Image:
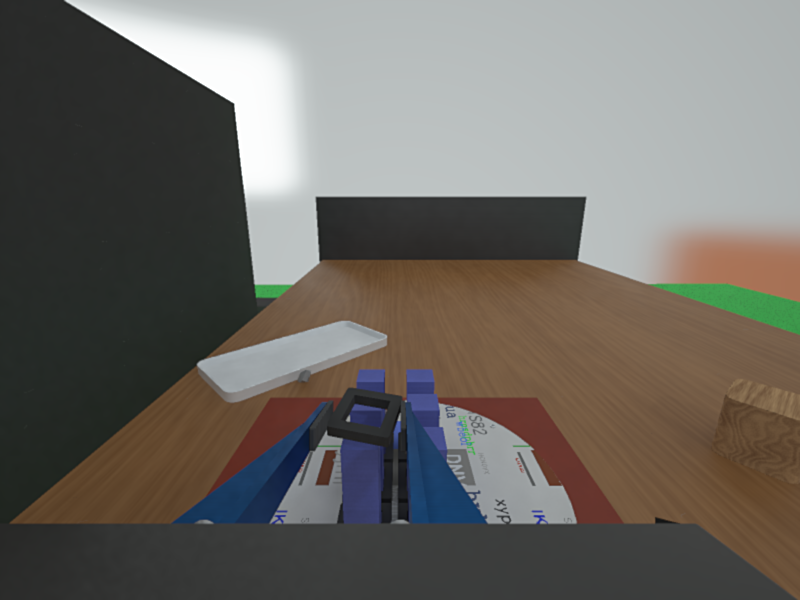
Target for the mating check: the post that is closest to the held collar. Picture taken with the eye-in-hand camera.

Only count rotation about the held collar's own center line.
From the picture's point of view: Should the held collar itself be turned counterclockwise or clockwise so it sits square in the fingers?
counterclockwise
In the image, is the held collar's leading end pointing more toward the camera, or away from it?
away
